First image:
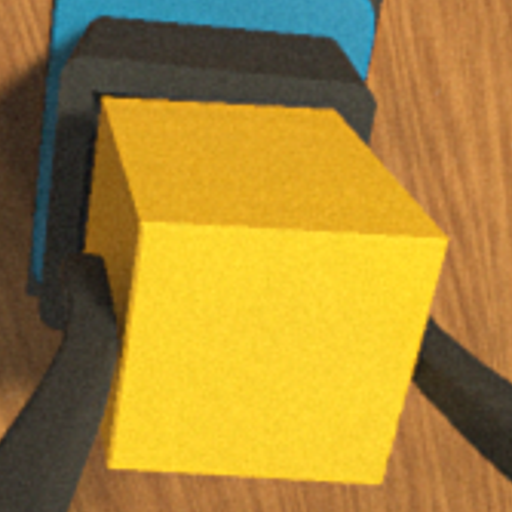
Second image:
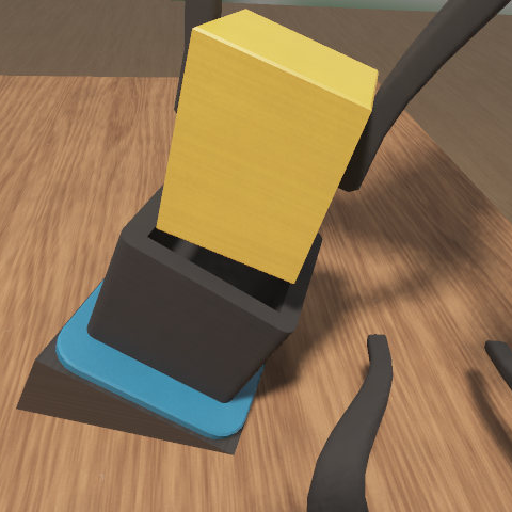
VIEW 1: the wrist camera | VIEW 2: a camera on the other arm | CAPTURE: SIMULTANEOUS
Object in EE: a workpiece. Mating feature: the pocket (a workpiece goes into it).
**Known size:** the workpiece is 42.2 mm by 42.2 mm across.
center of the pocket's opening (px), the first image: (195, 216)
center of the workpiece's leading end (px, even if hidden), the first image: (200, 207)
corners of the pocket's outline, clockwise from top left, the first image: (92, 91), (337, 117), (295, 336), (70, 303)
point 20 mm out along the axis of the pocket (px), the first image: (195, 252)
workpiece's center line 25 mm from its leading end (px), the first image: (227, 269)
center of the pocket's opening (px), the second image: (238, 235)
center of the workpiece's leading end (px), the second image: (244, 224)
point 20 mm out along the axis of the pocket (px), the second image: (264, 193)
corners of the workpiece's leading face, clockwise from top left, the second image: (205, 175), (312, 220), (291, 283), (158, 229)
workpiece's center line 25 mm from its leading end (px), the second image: (267, 154)
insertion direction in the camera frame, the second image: [-0.51, 0.57, 0.65]
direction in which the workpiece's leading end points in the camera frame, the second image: [-0.35, 0.70, 0.62]
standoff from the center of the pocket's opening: 9.2 mm
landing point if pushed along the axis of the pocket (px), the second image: (233, 243)
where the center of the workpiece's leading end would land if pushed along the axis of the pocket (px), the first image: (200, 192)

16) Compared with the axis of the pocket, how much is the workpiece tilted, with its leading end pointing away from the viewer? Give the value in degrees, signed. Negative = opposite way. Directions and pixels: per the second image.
-5

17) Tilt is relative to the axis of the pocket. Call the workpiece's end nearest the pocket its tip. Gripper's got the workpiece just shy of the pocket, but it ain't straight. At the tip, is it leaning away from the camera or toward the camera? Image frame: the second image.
Toward

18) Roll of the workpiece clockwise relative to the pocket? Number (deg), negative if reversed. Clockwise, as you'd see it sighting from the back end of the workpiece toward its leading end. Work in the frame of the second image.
0

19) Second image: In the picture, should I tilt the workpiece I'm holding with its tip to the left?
Yes

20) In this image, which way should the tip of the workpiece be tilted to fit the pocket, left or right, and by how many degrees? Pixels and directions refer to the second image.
Left, 11 degrees

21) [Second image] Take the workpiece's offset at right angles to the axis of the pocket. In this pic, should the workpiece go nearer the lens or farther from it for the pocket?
Farther

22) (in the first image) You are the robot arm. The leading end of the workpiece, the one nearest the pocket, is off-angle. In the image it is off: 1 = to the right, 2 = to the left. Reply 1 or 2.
2

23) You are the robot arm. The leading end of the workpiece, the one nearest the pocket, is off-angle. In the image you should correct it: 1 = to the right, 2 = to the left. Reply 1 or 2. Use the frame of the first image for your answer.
1

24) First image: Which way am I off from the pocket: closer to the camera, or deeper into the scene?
Closer to the camera.

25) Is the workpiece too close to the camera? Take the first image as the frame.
Yes.
